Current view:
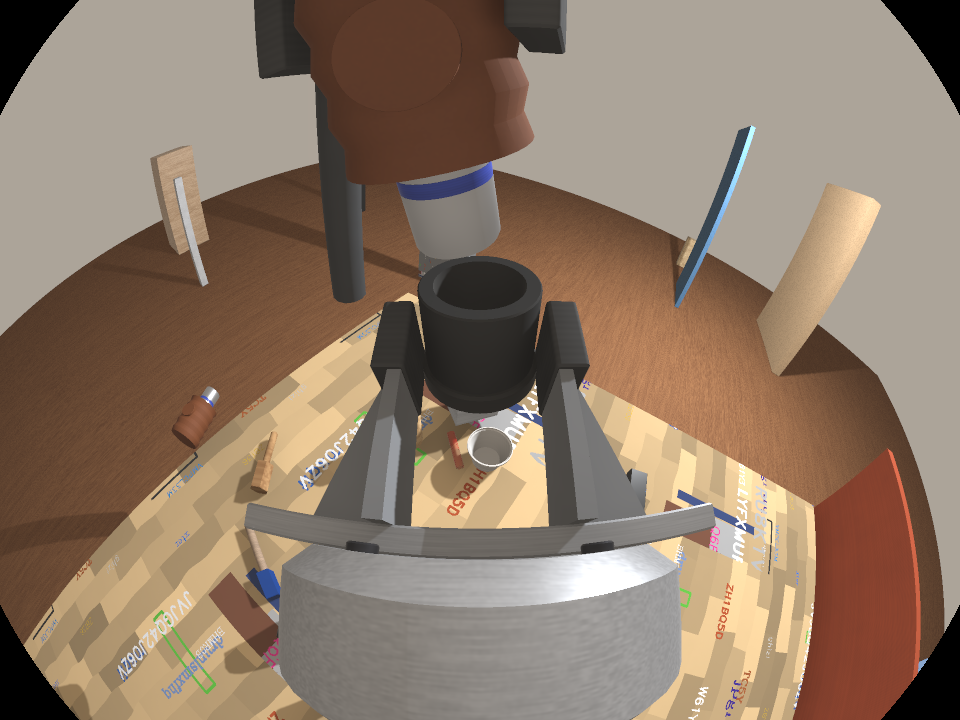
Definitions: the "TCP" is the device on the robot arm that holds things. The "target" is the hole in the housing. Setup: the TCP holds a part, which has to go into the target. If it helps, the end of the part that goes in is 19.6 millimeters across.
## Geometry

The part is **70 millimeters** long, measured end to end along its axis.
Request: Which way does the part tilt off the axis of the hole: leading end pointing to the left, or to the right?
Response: right
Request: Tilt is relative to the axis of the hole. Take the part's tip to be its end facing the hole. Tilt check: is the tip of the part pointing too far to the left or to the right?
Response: right
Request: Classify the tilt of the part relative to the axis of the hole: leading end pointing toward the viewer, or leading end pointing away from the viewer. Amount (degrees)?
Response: away, 7.7 degrees
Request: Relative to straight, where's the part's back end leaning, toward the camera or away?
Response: It's leaning toward the camera.
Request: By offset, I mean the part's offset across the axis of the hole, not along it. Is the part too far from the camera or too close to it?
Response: Too far from the camera, by 3.6 mm.
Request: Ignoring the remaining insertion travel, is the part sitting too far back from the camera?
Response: Yes.
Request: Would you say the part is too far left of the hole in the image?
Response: Yes
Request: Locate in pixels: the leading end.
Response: (458, 235)
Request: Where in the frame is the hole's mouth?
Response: (479, 282)
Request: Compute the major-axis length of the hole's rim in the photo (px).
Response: 94 px
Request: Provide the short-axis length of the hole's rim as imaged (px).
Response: 48 px
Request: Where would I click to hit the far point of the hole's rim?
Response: (478, 261)
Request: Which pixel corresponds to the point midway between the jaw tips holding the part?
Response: (412, 48)
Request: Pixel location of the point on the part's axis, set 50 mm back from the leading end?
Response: (407, 13)
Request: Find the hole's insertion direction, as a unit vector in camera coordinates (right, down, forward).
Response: [0.00, 0.72, 0.70]
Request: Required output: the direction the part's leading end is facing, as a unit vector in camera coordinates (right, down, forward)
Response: [0.15, 0.61, 0.78]
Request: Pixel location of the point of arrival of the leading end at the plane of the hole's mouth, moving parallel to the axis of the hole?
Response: (459, 275)
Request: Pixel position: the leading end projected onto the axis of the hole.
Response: (479, 241)
